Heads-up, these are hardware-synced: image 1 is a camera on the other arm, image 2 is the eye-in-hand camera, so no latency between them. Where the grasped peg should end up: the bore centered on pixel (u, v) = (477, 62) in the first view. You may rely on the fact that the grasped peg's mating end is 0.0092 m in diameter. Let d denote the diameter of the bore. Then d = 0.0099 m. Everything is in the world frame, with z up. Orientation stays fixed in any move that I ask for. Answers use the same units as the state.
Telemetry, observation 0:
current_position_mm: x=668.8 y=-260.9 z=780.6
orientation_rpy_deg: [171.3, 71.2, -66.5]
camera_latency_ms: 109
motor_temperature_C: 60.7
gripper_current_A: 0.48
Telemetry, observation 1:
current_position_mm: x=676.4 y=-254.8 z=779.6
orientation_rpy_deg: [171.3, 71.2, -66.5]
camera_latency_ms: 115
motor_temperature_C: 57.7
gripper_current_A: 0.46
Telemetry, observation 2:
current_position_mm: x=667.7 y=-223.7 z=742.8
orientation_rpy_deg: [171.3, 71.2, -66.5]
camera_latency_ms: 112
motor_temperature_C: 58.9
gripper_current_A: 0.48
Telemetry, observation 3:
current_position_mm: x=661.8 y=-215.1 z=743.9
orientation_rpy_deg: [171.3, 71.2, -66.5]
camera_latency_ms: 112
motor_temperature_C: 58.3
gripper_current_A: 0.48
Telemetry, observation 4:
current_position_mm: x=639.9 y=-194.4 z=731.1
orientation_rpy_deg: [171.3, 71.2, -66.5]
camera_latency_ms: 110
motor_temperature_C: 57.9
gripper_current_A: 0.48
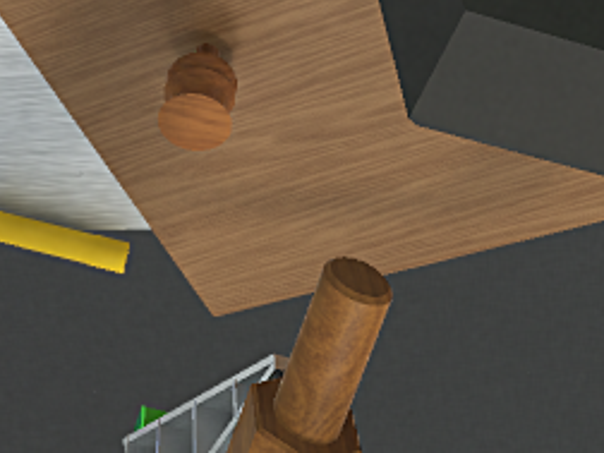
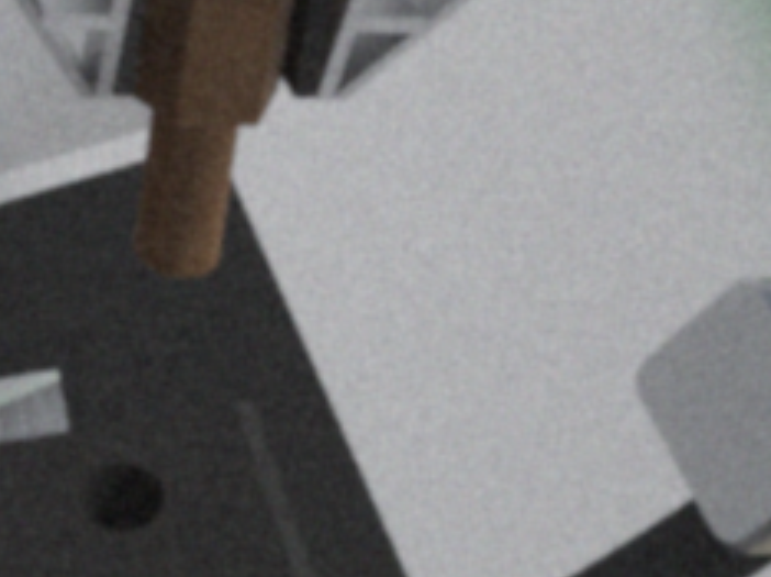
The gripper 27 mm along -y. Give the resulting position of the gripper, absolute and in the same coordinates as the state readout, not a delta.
x=639.9 y=-221.4 z=731.1
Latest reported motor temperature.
57.9 C
